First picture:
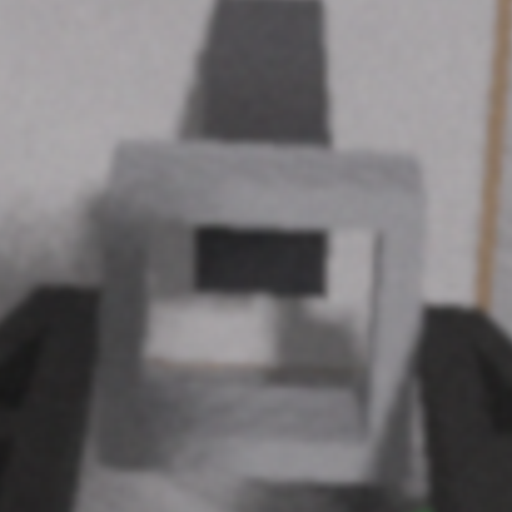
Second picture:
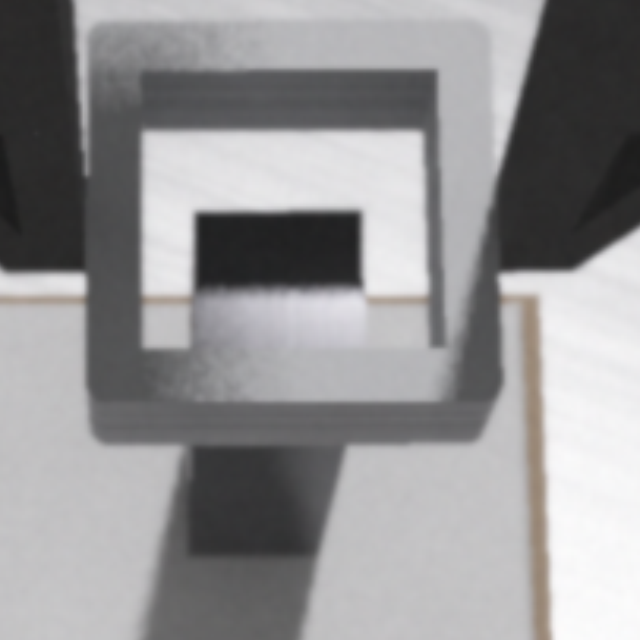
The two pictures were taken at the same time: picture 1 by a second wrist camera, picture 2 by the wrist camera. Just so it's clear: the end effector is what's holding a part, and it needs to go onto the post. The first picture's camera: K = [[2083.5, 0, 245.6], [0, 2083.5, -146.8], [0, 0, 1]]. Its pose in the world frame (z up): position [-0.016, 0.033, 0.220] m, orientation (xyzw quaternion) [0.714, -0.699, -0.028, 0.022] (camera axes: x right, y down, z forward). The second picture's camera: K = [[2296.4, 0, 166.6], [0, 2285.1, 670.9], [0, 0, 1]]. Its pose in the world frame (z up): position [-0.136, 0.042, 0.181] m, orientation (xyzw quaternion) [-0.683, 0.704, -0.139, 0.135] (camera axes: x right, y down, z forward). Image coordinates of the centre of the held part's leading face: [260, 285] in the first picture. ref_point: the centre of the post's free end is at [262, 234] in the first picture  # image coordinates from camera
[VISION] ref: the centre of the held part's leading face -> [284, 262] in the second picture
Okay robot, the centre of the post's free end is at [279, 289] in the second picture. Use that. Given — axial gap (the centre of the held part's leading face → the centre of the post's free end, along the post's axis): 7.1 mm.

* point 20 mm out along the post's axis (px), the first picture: [259, 353]
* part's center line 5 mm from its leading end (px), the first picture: [259, 315]
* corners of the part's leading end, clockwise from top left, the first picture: [113, 136], [422, 151], [402, 430], [104, 415]
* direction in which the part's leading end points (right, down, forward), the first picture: [0.02, -0.24, 0.97]
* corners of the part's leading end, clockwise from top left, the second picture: [91, 84], [472, 83], [485, 446], [89, 447]
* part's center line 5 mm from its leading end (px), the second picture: [288, 228]
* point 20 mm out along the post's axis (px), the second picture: [297, 153]
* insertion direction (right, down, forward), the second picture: [0.00, 0.21, 0.98]
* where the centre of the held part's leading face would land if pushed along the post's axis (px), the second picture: [278, 304]
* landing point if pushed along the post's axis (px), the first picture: [261, 246]
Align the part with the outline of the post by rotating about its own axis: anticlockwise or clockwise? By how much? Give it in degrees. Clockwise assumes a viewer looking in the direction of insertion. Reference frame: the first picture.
0.0°
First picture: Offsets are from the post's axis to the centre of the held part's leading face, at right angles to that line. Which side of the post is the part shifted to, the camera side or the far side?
The far side, 1.1 mm.
